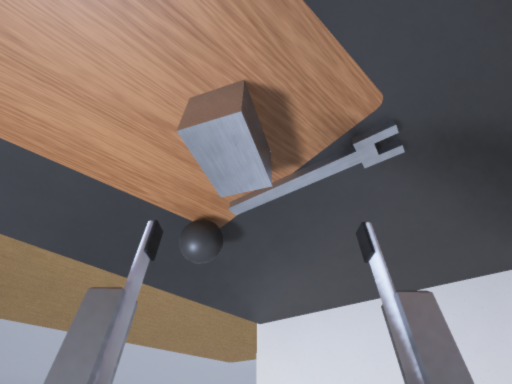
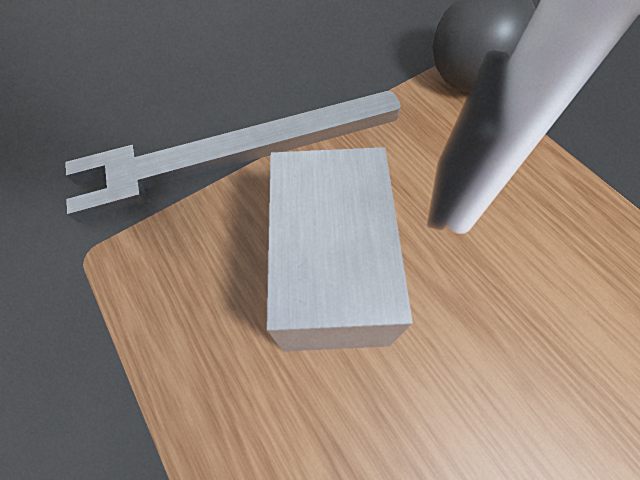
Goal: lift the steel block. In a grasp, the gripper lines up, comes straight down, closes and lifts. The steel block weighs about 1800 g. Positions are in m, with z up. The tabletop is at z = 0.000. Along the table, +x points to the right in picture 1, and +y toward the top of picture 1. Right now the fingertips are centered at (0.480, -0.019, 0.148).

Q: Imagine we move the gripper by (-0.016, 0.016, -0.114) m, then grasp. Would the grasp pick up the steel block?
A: No.
